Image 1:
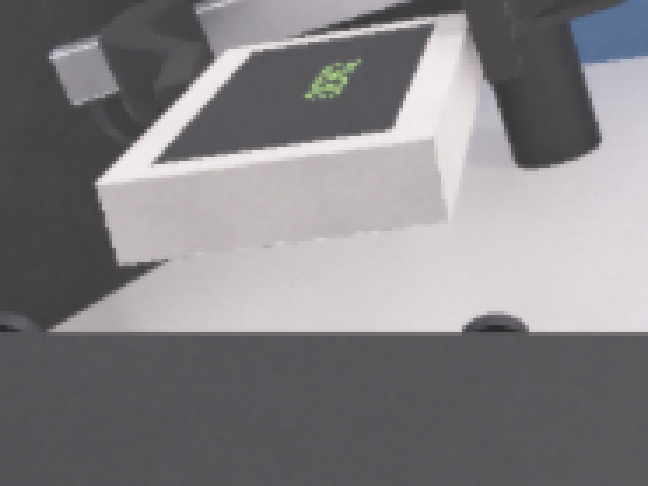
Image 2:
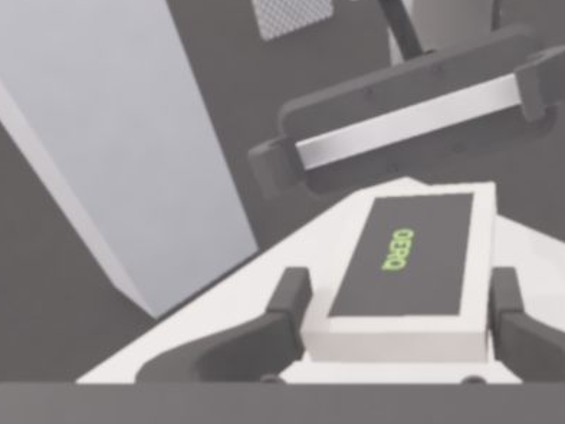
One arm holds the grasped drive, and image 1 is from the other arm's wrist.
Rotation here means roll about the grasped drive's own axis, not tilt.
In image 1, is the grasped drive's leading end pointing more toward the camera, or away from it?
Toward
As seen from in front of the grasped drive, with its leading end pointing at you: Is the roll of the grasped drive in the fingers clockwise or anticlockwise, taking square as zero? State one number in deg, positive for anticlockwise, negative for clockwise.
-7
